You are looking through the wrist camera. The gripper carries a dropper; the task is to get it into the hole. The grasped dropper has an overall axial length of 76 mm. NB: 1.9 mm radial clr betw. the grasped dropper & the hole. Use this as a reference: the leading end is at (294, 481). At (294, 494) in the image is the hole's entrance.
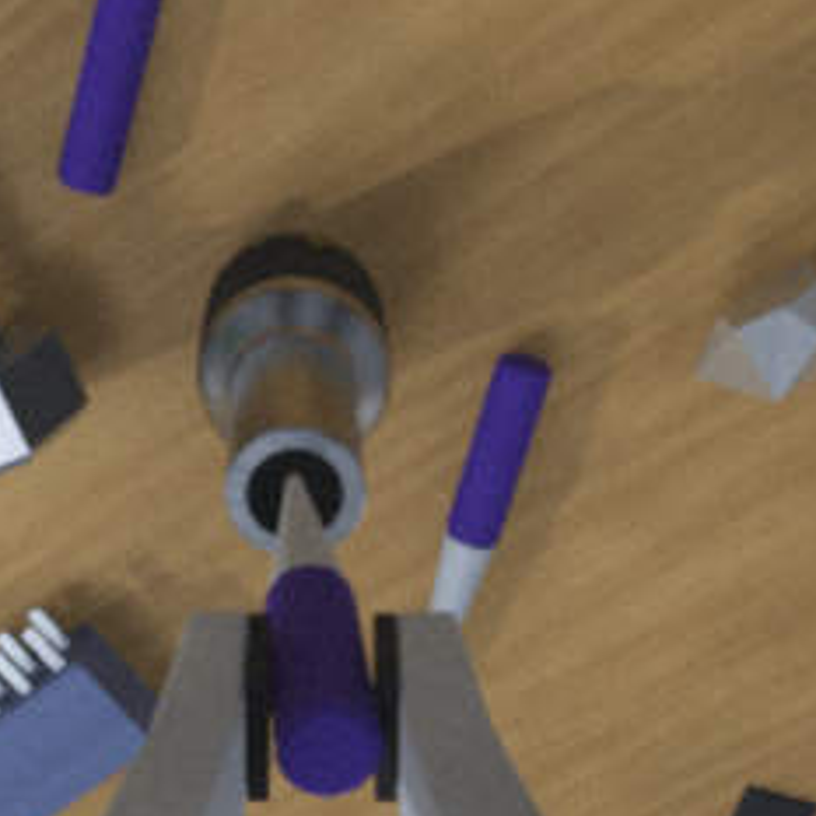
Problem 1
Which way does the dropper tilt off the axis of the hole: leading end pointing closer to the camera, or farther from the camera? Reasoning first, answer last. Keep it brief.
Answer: If it were straight, the dropper would be seen about 22° from end-on
It's seen about 20° from end-on
Its tail end leans 22 - 20 = 2° closer to the camera, so its leading end points farther from the camera
=> farther
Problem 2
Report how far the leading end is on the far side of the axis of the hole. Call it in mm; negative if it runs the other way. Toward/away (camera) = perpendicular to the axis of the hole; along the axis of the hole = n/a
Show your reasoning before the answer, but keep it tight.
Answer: Leading end at (294, 481), hole at (294, 494)
Gap along the axis ≈ 4.2 mm
Pushed straight in, it lands at (293, 470)
Its miss has a component of 24.7 px closer to the camera
Scale that way ≈ 6.88 px/mm
Offset = 24.7 / 6.88 = 3.6 mm
=> -3.6
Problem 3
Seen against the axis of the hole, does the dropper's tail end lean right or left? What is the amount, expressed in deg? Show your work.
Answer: Leading end at (294, 481)
50 mm back along its center line: (314, 639)
If it were straight, that would be at (294, 657)
The difference has a component of 20.1 px right
At about 9.38 px/mm, that's 20.1 / 9.38 = 2.1 mm
Its tail end leans asin(2.1 / 50) = 2° that way, so its leading end points left
=> 2° right
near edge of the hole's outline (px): (294, 448)
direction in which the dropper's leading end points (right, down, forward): [-0.06, -0.36, 0.93]
